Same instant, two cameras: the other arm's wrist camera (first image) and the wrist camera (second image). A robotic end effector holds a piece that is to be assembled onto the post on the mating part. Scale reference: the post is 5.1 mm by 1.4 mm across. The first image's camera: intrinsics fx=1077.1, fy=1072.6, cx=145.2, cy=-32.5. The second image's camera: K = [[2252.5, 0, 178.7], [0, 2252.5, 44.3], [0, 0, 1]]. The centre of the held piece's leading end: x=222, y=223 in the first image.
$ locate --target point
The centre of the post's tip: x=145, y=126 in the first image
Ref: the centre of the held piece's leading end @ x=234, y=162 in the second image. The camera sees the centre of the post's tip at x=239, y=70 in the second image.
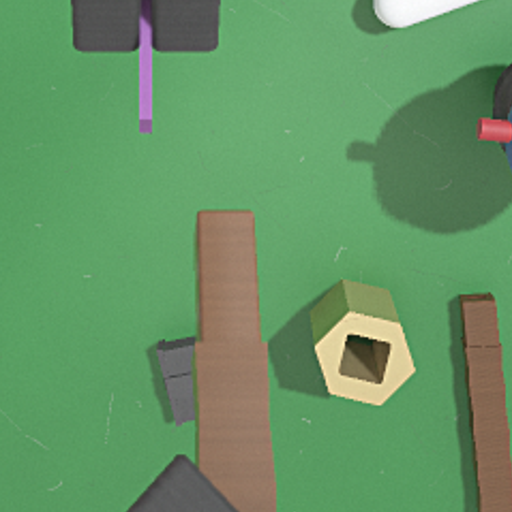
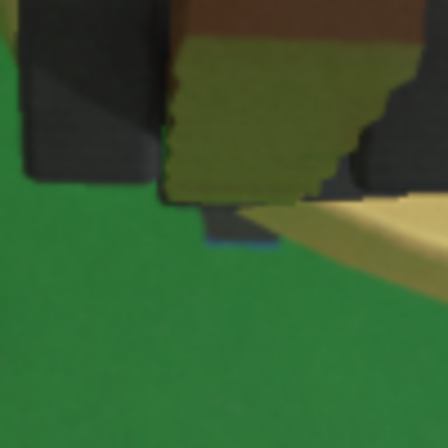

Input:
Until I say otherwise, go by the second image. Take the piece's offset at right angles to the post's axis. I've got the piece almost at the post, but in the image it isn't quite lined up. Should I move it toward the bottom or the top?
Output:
top
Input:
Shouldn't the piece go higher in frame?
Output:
Yes
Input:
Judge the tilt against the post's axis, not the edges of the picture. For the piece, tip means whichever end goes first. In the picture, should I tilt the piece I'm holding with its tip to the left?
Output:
No
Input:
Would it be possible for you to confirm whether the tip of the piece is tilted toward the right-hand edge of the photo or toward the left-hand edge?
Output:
It is tilted toward the left-hand edge.
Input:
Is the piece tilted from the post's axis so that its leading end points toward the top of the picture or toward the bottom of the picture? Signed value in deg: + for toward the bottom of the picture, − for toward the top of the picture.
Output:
0
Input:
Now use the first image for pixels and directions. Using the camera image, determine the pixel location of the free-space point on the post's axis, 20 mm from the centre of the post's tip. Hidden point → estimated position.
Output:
x=145, y=298
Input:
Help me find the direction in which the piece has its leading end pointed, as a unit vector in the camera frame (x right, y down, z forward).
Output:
[0.00, -0.86, 0.51]
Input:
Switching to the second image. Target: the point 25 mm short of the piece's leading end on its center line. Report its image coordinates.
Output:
x=249, y=118
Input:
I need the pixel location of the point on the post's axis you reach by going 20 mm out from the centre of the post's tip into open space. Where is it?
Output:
x=238, y=27
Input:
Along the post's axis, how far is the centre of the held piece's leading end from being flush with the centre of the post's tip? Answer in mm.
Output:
11.6 mm
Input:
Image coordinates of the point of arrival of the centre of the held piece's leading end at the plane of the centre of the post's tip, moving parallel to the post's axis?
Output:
x=235, y=178
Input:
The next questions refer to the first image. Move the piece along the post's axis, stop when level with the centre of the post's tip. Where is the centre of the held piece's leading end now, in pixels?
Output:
x=219, y=126
